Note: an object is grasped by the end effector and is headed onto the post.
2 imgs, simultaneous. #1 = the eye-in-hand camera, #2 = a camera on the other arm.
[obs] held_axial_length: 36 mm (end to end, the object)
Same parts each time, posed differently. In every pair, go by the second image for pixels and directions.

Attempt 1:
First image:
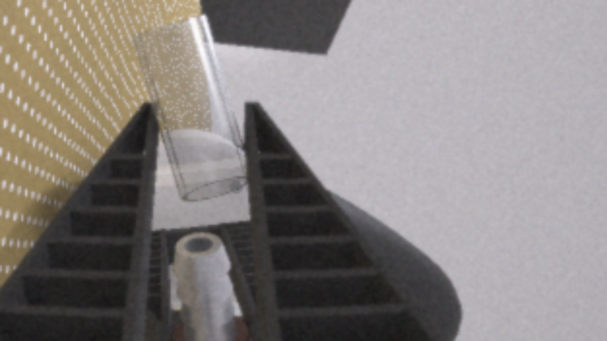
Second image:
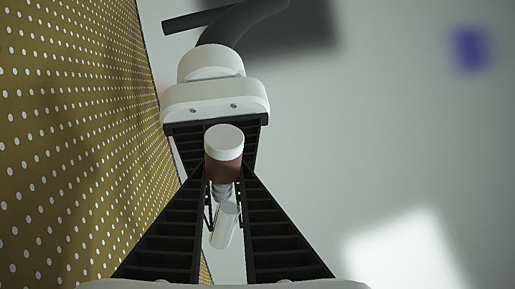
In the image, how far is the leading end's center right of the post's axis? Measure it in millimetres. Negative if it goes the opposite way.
+5

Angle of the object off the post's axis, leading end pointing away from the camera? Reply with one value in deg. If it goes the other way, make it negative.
+17

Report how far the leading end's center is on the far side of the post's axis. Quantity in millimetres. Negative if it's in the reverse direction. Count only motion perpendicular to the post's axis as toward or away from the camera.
+1

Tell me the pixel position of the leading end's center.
(228, 207)

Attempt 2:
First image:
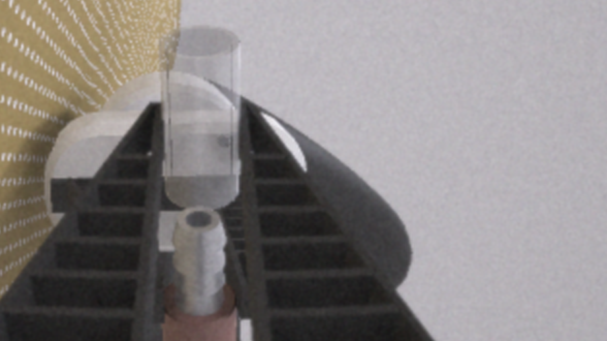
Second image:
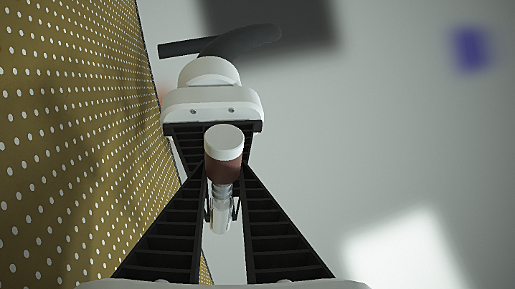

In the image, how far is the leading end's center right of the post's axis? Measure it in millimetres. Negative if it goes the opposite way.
0

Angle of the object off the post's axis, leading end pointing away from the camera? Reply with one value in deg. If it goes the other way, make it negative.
0

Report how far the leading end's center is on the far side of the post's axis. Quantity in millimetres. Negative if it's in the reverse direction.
+4

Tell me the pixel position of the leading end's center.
(221, 201)

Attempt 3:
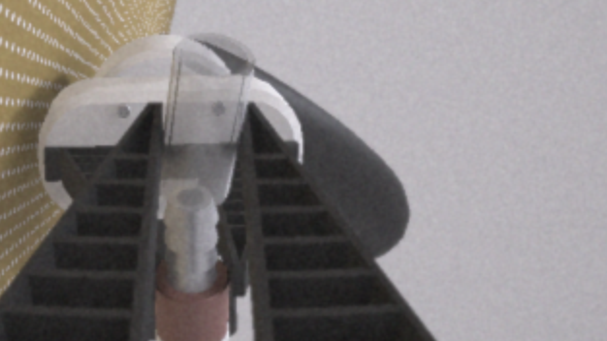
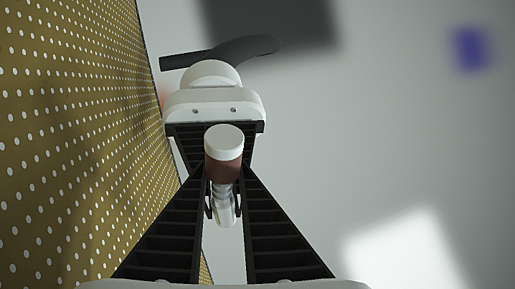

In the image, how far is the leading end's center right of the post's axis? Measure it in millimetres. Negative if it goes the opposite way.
0

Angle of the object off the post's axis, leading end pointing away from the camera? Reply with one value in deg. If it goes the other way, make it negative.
-8

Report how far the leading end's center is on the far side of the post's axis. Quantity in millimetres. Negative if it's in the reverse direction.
+2

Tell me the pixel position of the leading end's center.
(221, 198)

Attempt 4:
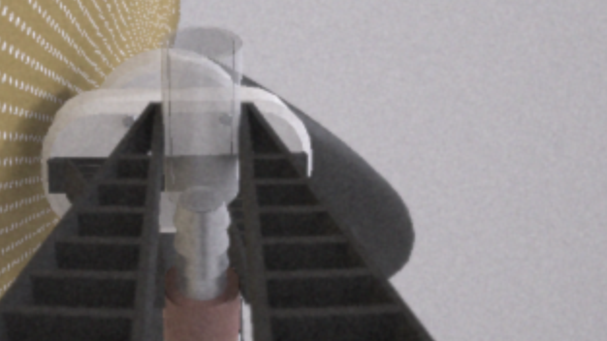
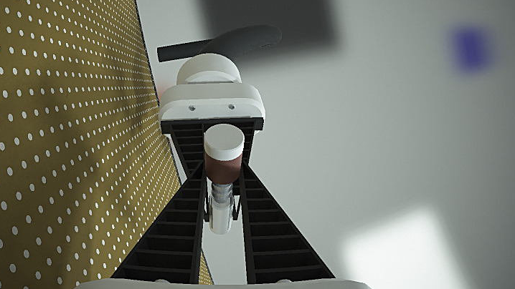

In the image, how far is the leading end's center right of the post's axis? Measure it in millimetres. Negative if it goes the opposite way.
0

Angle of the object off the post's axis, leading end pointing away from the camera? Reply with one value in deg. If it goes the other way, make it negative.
0

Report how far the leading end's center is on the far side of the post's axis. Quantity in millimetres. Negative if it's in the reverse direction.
0

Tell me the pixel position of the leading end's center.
(221, 199)
